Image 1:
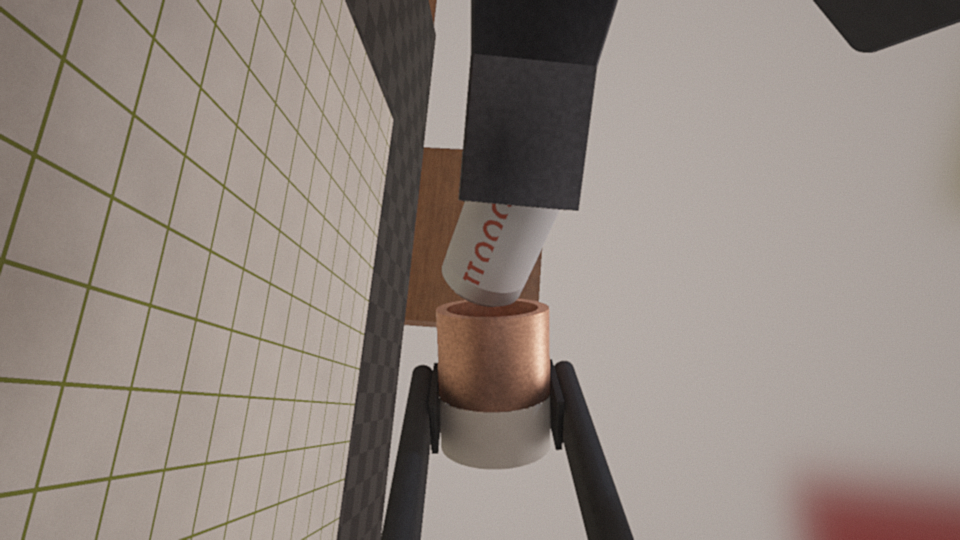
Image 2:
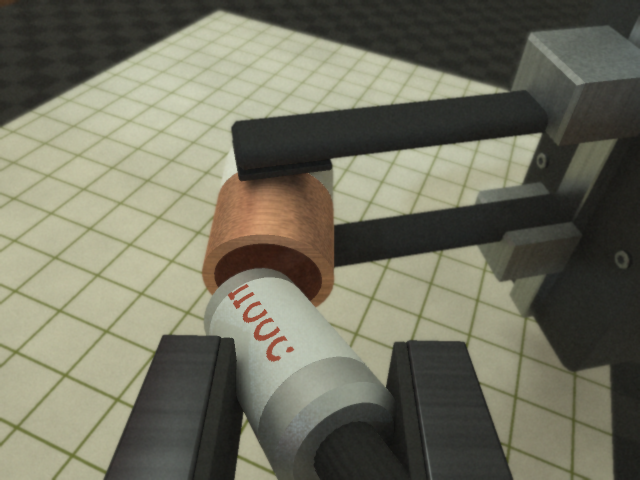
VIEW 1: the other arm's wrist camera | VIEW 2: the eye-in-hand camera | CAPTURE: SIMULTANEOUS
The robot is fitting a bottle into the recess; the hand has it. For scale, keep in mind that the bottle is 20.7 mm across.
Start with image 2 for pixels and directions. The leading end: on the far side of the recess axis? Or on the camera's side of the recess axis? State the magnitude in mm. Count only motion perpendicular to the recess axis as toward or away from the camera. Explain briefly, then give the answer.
Image 2: leading end at (250, 308), recess at (268, 280)
Image 1: leading end at (479, 284), recess at (492, 307)
Let g be the gap along the axis, d the offset away from image 2's camera, and s the offset to the right in image 2
s ≈ -3.1 mm
In image 2 it looks 6.3 mm out along the axis: 0.78 g + 0.62 d + 0.01 s = 6.3
In image 1 it looks -3.2 mm across the axis (right is positive): -0.99 d - 0.1 s = -3.2
Solving: g = 5.3 mm, d = 3.5 mm
Answer: 3.5 mm to the far side
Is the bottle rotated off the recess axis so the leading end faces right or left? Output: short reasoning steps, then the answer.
Leading end at (250, 308)
30 mm back along its center line: (311, 399)
If it were straight, that would be at (231, 452)
The difference has a component of 71.4 px right
At about 6.0 px/mm, that's 71.4 / 6.0 = 11.9 mm
Its back end leans asin(11.9 / 30) = 23° that way, so its leading end points left
Answer: left
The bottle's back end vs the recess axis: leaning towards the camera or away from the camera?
towards
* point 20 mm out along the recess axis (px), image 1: (490, 226)
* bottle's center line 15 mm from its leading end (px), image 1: (499, 236)
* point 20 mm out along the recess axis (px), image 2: (259, 364)
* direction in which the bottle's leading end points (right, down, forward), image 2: [-0.44, -0.39, 0.81]
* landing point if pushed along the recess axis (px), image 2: (252, 288)
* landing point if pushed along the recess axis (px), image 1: (479, 305)
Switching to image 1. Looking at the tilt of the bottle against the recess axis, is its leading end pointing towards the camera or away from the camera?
away
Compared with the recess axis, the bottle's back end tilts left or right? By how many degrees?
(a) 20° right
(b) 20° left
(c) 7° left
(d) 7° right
a
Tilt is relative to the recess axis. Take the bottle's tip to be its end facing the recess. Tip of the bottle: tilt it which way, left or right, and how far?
20° to the right
